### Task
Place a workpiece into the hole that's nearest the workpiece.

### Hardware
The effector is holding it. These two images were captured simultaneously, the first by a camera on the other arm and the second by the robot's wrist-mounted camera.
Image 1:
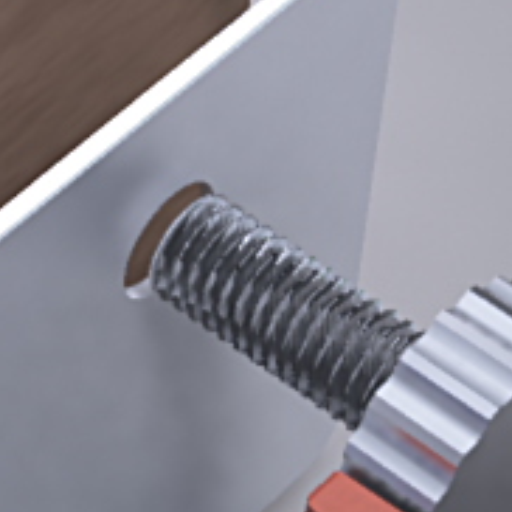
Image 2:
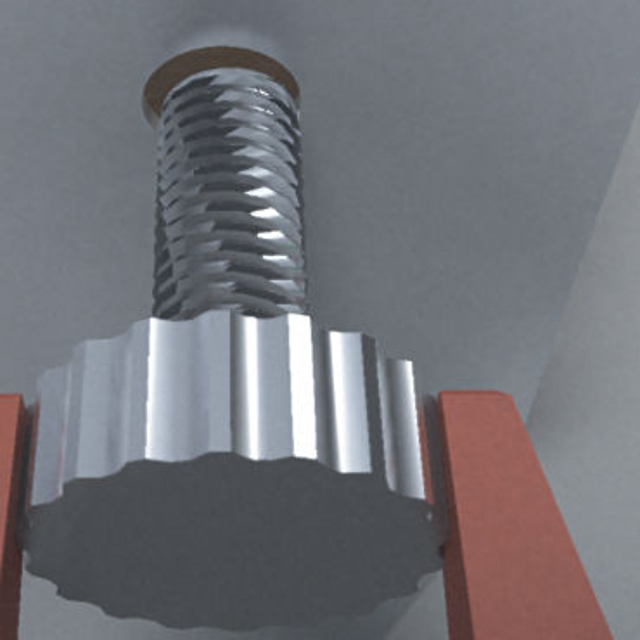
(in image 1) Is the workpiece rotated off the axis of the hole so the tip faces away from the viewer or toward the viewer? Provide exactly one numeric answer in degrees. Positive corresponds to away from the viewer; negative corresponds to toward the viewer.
0.2
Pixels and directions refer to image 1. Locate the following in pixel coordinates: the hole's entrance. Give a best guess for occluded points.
(169, 240)
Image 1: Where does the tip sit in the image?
(185, 242)
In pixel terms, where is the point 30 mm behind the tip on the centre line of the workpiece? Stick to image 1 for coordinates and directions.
(429, 409)
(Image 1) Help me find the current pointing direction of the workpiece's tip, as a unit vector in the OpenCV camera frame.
[-0.71, -0.52, 0.48]
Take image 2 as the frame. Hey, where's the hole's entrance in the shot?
(221, 102)
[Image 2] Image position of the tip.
(229, 113)
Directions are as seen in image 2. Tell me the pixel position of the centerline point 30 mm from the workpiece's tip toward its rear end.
(230, 427)
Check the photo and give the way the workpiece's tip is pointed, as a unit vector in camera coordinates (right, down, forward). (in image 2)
[0.02, -0.79, 0.61]
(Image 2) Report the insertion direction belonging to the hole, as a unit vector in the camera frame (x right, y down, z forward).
[0.01, -0.79, 0.61]
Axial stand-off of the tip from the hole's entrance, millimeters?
1.4 mm
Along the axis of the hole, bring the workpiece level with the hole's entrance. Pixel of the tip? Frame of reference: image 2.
(229, 100)
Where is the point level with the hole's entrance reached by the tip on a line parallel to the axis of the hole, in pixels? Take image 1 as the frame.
(174, 235)
